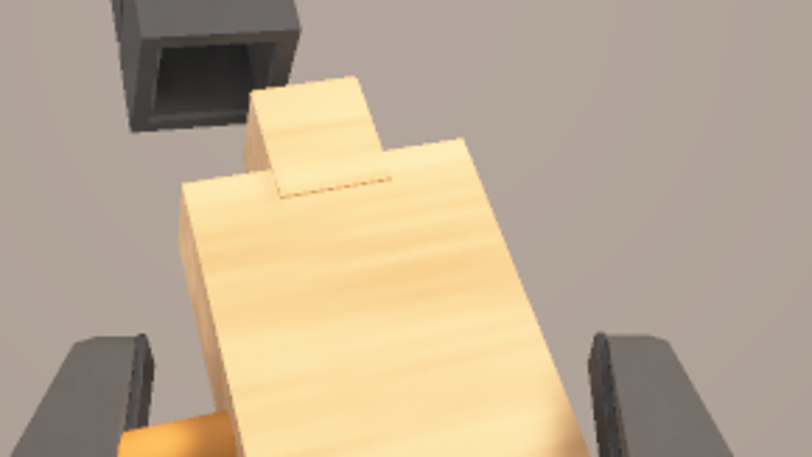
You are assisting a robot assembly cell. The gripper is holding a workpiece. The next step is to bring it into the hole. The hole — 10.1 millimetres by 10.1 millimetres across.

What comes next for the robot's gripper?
Tilt the workpiece's tail end 3.0° left, pivoting on its tip. Twist it 3.0° clockwise, as seen from its tail end. Shift the workpiece 6.7 mm left and 5.1 mm closer to the camera. Then guide it straight in.
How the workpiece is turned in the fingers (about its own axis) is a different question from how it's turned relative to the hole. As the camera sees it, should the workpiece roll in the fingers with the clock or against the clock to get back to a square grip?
against the clock
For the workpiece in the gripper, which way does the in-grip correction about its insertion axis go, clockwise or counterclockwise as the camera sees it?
counterclockwise
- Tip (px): (297, 114)
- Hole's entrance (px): (213, 82)
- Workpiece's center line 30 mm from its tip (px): (392, 419)
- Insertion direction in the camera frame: [-0.24, -0.76, 0.61]
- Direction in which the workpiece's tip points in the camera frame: [-0.29, -0.74, 0.61]
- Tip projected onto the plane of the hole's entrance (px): (293, 97)
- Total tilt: 3.1°
